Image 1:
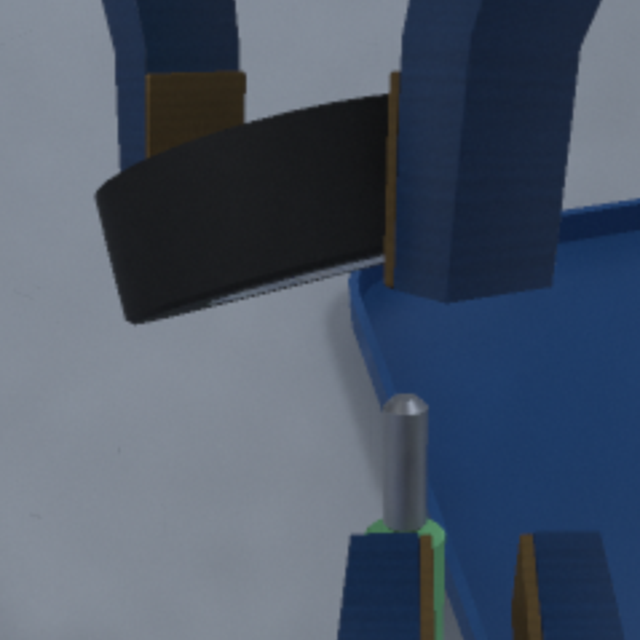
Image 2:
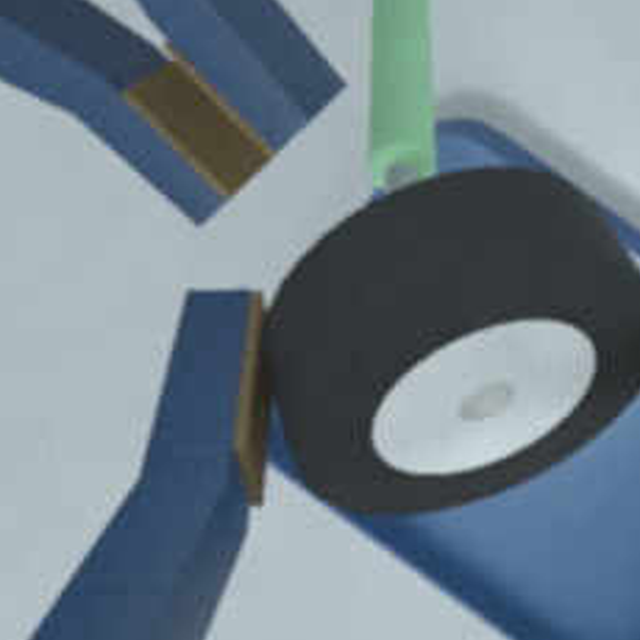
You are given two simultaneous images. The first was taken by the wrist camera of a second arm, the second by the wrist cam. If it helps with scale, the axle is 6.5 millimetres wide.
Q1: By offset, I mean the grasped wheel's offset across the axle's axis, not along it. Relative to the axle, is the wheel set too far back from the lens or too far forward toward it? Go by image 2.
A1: Too far forward toward the lens, 10.5 mm.

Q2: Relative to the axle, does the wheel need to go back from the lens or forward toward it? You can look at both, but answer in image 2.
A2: Back from the lens, 10.5 mm.

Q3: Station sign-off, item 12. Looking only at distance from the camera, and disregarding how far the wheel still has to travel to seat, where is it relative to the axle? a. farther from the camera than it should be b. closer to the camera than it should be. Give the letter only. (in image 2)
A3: b

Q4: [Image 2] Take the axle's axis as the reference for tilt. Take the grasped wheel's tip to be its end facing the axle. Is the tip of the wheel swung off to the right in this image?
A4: No.

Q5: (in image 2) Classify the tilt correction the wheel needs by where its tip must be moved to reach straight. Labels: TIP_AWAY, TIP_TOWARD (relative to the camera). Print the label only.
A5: TIP_TOWARD

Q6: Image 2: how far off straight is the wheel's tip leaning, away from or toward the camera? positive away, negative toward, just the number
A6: +2°

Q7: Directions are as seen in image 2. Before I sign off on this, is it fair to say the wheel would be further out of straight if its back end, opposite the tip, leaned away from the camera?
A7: No

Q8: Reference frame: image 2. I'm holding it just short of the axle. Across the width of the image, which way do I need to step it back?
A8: To the left.

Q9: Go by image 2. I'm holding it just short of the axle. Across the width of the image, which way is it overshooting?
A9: To the right.
